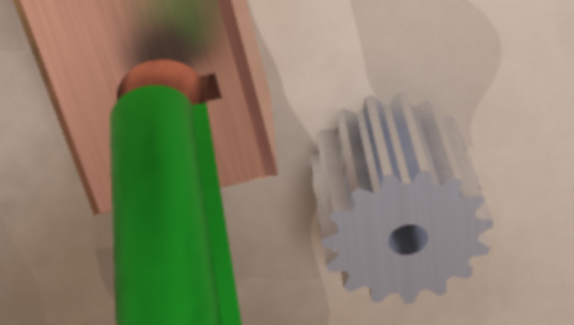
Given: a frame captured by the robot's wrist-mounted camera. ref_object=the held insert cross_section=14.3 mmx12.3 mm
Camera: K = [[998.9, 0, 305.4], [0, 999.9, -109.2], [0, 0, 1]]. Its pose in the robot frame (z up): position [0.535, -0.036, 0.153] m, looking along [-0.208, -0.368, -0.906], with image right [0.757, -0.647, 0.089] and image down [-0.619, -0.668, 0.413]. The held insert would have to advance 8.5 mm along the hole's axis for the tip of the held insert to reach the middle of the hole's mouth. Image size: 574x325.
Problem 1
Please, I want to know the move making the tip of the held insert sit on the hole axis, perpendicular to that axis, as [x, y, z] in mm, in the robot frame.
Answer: [-1.0, -2.6, 0.0]
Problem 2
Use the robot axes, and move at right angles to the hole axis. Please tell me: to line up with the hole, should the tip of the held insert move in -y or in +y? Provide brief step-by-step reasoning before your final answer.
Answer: Move right ≈ 1.3 mm, along [0.67, -0.74, 0.00]
Move away from the camera ≈ 2.5 mm, along [-0.74, -0.67, 0.00]
y: 1.3 × -0.74 + 2.5 × -0.67 = -2.6 mm
So: -y
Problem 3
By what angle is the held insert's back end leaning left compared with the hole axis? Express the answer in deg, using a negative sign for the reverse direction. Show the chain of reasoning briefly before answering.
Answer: Leading end at (151, 118)
30 mm back along its center line: (166, 286)
If it were straight, that would be at (138, 274)
The difference has a component of 28.4 px right
At about 8.42 px/mm, that's 28.4 / 8.42 = 3.4 mm
Its back end leans asin(3.4 / 30) = 7° that way, so its leading end points left
So: -7
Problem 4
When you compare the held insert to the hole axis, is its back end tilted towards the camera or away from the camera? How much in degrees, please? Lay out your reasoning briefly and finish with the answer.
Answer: Leading end at (151, 118)
30 mm back along its center line: (166, 286)
If it were straight, that would be at (138, 274)
The difference has a component of 13.5 px away from the camera
At about 6.3 px/mm, that's 13.5 / 6.3 = 2.1 mm
Its back end leans asin(2.1 / 30) = 4° that way, so its leading end points towards the camera
So: 4° away
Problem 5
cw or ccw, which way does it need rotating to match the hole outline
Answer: ccw
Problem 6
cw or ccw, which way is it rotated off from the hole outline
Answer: cw
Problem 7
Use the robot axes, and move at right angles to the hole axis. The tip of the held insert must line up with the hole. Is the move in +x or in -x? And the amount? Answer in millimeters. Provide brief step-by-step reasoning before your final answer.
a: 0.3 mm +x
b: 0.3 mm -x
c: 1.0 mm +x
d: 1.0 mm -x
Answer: Move right ≈ 1.3 mm, along [0.67, -0.74, 0.00]
Move away from the camera ≈ 2.5 mm, along [-0.74, -0.67, 0.00]
x: 1.3 × 0.67 + 2.5 × -0.74 = -1.0 mm
So: d
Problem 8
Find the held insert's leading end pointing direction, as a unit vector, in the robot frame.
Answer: [-0.02, 0.13, -0.99]
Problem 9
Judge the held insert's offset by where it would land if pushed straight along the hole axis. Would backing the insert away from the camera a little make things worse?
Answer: No
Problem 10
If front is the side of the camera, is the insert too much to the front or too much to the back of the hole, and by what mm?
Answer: Too much to the front, 2.5 mm.
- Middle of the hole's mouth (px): (162, 97)
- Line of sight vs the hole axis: 36°
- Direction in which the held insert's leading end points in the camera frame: [-0.19, -0.48, 0.85]
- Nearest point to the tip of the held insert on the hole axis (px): (159, 132)
